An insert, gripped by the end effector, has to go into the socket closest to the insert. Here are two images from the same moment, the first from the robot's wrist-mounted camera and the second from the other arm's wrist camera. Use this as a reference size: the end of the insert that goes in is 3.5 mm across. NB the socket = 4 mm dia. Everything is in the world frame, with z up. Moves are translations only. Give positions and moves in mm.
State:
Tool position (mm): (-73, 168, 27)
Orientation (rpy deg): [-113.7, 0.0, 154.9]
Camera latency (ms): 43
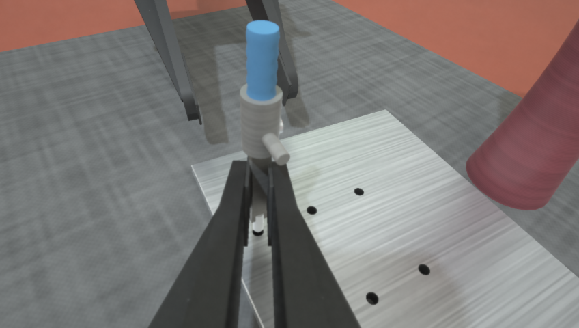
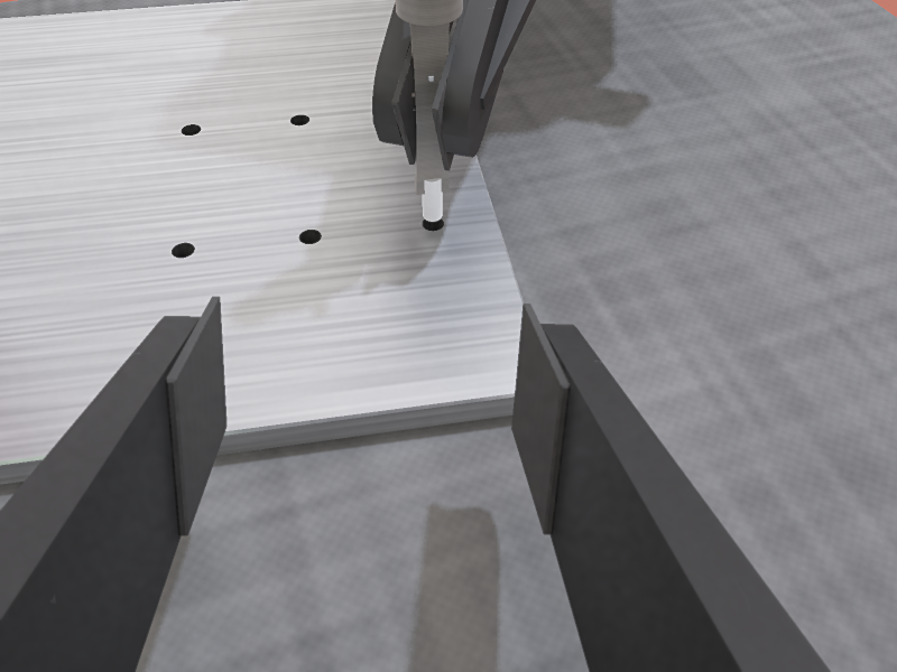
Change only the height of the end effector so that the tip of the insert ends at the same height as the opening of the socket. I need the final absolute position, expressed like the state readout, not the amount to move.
(-73, 168, 25)
